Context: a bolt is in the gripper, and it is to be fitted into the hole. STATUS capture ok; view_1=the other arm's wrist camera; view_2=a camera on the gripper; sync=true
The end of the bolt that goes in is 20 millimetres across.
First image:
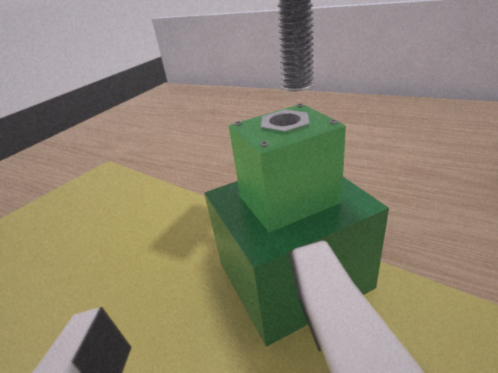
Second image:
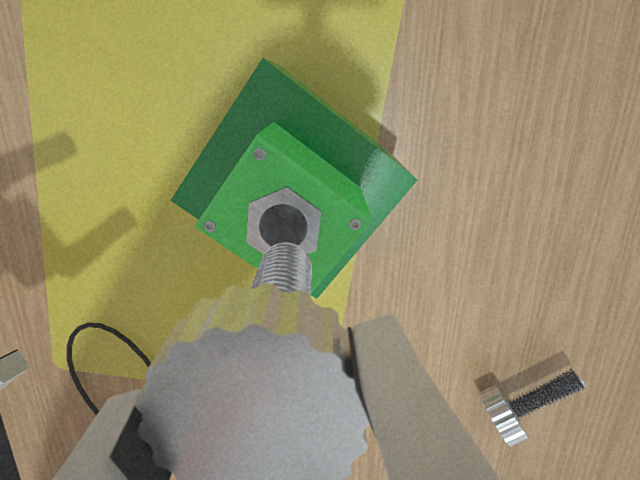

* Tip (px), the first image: (297, 86)
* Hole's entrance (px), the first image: (284, 119)
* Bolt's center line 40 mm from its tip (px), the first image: (295, 12)
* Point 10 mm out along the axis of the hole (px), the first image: (284, 104)
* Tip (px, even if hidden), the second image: (286, 265)
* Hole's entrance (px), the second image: (283, 227)
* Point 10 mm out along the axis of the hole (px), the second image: (281, 235)
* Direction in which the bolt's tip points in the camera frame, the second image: [0.01, -0.35, 0.94]
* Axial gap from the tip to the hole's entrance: 0.0210 m
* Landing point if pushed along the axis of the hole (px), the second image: (290, 245)
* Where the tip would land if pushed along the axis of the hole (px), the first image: (298, 118)
